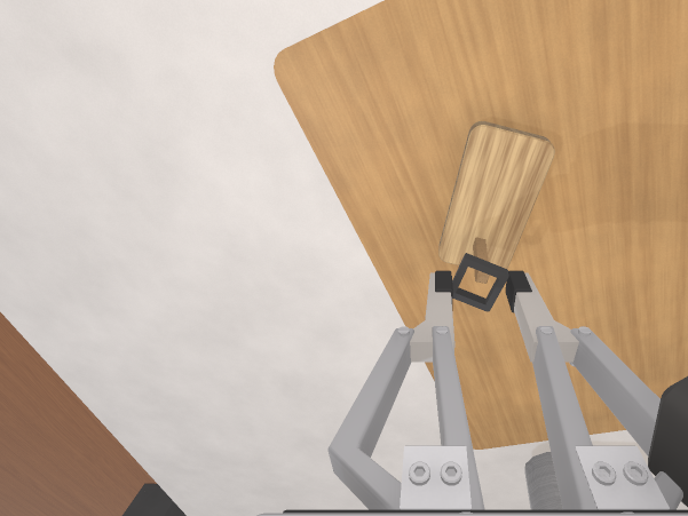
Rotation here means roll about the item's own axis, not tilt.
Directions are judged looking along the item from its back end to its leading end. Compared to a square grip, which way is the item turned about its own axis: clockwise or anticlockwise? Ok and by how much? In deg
20.0 degrees clockwise

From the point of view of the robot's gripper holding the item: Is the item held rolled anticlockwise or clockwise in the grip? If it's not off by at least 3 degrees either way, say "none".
Clockwise

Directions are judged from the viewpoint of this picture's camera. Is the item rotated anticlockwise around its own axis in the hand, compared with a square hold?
No
